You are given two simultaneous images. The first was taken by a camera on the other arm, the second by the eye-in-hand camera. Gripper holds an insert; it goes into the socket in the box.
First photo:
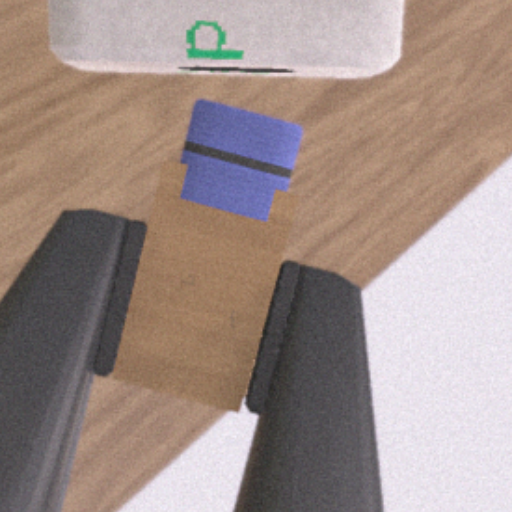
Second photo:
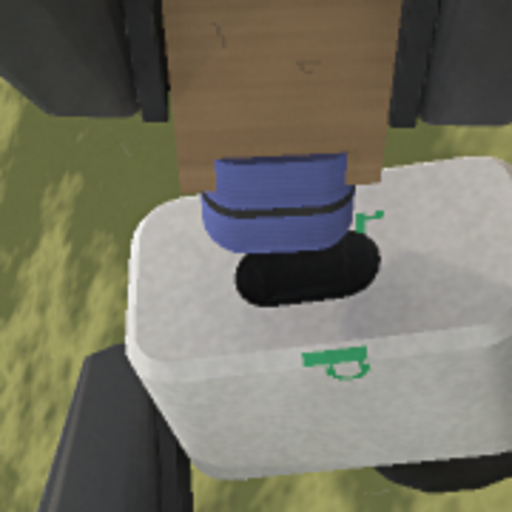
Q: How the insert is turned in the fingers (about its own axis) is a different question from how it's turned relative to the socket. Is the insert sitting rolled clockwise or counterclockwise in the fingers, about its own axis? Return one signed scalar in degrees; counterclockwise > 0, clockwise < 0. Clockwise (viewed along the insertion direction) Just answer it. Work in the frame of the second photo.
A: 5
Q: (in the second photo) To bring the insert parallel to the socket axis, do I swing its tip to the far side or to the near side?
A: Near side
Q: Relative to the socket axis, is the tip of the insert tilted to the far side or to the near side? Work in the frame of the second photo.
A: Far side
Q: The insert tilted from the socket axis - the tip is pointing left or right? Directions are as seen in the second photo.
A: Left
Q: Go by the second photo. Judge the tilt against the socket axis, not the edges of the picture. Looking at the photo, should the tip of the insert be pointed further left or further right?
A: It should be pointed further right.
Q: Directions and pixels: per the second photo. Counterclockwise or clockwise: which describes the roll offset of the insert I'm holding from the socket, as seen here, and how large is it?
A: Counterclockwise, 5°.
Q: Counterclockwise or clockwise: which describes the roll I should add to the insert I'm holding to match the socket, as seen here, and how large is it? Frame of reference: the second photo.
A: Clockwise, 5°.
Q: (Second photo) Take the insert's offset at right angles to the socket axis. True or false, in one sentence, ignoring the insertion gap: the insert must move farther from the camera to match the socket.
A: False, it must not move farther from the camera.
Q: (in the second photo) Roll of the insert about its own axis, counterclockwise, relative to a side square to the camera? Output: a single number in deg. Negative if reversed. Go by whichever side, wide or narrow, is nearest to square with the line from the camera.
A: 5
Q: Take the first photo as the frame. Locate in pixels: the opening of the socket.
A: [236, 69]
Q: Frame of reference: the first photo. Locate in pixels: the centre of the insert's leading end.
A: [249, 112]
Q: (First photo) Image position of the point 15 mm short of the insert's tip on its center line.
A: [209, 271]
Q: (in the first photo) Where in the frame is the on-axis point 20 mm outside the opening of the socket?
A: [233, 293]
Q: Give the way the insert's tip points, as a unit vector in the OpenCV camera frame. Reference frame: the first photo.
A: [0.26, -0.94, -0.21]
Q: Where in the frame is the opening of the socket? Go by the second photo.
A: [306, 268]
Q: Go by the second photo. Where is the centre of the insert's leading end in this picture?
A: [277, 220]
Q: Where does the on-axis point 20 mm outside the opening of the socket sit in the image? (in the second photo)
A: [231, 48]
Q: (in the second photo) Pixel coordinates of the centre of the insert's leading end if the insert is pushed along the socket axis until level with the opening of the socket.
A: [289, 253]
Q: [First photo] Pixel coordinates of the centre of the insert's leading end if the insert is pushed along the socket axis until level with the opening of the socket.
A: [250, 71]
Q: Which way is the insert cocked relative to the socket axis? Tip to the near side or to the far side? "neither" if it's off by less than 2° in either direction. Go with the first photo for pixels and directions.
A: neither
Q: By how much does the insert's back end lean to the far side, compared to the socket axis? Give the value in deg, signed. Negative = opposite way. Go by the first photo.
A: -1
